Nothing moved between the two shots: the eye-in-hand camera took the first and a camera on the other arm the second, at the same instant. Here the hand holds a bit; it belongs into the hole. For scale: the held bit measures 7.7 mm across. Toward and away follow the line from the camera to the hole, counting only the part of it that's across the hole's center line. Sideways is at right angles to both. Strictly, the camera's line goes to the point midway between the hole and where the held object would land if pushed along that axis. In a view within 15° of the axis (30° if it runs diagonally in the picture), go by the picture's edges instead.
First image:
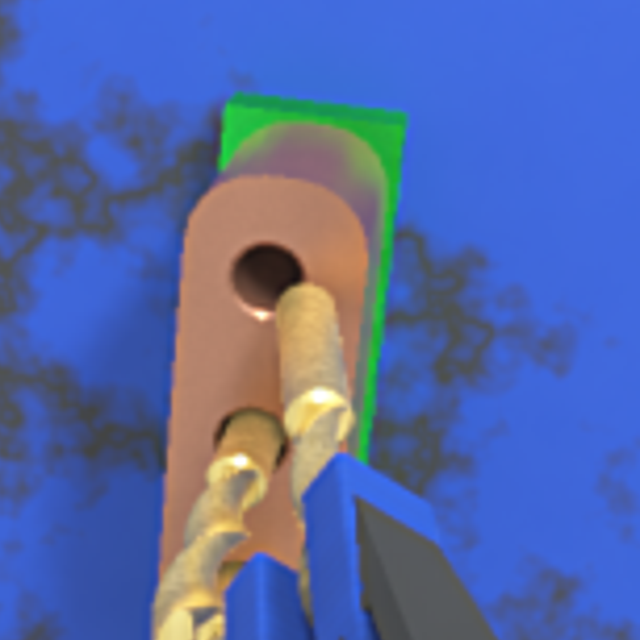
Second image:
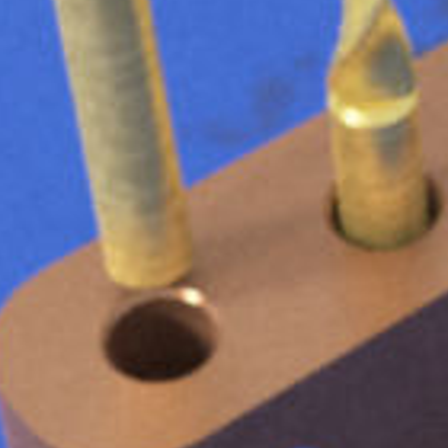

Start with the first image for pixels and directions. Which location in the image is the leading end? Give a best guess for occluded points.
(305, 309)
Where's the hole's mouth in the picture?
(267, 279)
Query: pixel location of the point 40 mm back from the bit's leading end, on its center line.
(322, 447)
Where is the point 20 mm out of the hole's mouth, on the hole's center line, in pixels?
(244, 326)
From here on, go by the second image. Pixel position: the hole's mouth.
(161, 335)
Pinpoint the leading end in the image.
(152, 265)
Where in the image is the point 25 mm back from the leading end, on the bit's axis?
(108, 31)
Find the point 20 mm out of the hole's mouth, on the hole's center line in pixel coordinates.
(134, 178)
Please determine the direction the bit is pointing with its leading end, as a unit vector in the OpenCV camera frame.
[0.09, 0.84, 0.54]
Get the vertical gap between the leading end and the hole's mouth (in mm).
1.9 mm
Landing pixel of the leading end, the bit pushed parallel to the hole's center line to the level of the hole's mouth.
(154, 280)
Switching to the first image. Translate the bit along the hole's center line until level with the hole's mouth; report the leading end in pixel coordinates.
(307, 305)
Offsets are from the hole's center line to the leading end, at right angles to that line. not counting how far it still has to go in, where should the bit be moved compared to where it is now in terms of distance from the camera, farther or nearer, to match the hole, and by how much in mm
nearer, 1.1 mm
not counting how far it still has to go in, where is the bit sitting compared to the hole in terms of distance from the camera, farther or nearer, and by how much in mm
farther, 1.1 mm
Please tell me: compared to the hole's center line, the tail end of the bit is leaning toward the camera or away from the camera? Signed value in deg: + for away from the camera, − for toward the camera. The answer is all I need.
0.8
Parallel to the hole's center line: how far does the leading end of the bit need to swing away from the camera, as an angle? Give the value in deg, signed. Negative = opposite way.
0.8
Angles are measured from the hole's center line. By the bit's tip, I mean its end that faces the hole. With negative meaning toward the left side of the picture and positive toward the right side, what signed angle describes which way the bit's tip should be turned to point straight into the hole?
+10.5°
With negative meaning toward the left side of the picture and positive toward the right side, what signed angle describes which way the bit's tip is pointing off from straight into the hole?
-10.5°
